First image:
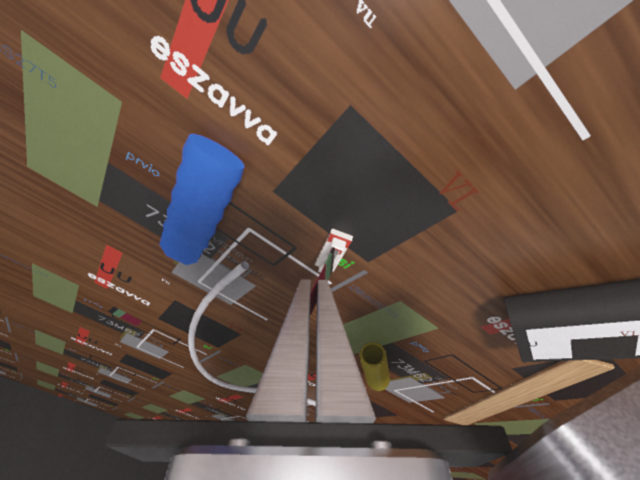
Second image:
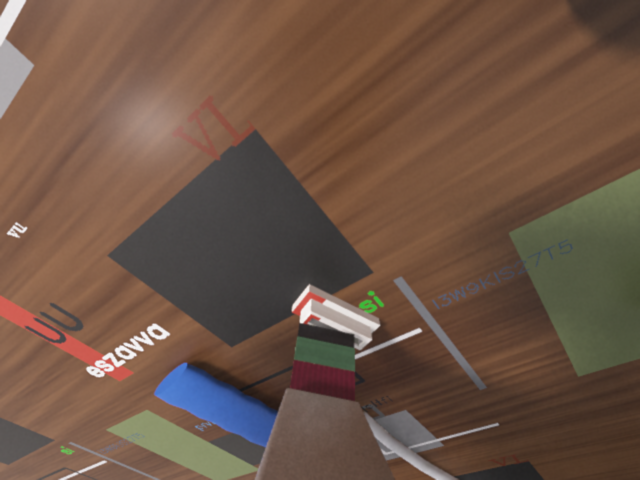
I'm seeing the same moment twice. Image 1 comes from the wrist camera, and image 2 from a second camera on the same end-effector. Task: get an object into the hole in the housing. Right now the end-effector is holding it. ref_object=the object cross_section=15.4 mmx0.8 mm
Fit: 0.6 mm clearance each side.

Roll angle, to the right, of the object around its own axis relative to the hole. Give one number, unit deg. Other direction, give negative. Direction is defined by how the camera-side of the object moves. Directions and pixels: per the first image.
-16
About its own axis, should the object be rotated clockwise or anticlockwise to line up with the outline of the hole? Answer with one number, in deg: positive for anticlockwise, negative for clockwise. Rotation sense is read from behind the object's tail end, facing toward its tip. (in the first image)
-16
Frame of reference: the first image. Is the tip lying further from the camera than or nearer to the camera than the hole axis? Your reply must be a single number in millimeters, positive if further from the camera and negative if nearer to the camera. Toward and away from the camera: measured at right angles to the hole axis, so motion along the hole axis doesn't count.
-3
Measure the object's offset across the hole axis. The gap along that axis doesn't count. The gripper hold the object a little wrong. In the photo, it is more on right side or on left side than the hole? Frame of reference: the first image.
Right side
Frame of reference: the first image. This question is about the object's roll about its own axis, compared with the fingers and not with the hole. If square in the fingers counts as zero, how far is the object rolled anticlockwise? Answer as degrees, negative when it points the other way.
0
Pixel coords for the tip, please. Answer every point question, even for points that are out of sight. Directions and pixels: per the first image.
[333, 258]
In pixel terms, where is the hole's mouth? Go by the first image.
[330, 261]
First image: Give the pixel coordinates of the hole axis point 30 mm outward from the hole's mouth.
[317, 320]
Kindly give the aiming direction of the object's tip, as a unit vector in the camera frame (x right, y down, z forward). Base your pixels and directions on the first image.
[0.38, -0.67, 0.64]
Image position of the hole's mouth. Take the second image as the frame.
[336, 332]
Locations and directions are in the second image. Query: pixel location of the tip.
[327, 329]
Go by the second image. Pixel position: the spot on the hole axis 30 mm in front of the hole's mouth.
[338, 459]
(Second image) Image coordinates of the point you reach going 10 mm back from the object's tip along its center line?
[324, 365]
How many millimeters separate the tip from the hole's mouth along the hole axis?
1 mm
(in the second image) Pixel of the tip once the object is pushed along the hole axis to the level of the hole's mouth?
[327, 327]
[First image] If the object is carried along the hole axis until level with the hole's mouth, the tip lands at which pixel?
[333, 257]
